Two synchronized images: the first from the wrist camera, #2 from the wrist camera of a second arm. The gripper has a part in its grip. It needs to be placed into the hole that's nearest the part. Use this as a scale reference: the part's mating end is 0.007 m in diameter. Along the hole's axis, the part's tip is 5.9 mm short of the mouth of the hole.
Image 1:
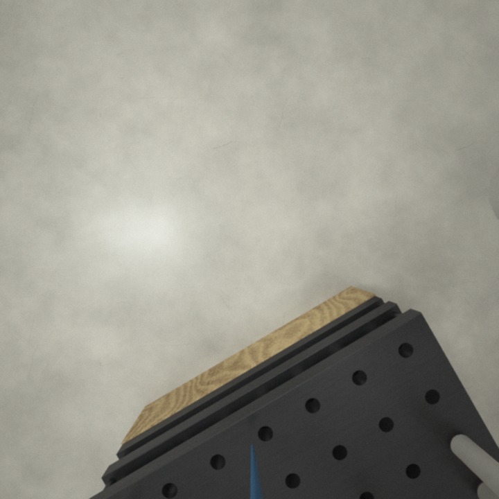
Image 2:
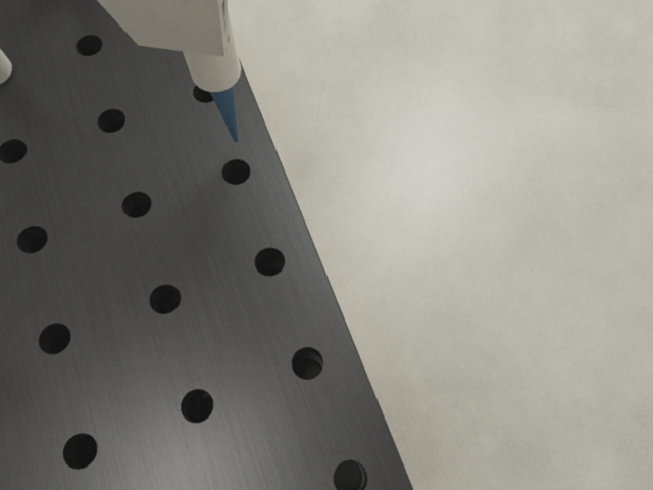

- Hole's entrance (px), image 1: [265, 433]
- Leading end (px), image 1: [252, 445]
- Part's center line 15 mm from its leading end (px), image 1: [254, 478]
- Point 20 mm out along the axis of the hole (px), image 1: [269, 473]
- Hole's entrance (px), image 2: [236, 171]
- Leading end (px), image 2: [235, 140]
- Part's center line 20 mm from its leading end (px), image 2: [225, 103]
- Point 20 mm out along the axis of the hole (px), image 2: [226, 137]
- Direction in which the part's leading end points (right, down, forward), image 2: [-0.01, 0.31, 0.95]
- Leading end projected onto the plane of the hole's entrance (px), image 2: [238, 150]
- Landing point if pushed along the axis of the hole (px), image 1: [252, 435]

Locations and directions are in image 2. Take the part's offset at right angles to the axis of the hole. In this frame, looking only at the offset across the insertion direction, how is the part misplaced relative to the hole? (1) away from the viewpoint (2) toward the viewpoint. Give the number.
1

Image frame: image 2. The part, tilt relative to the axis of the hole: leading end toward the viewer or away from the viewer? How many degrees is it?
2.0 degrees away

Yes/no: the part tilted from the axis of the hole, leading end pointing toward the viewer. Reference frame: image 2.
No
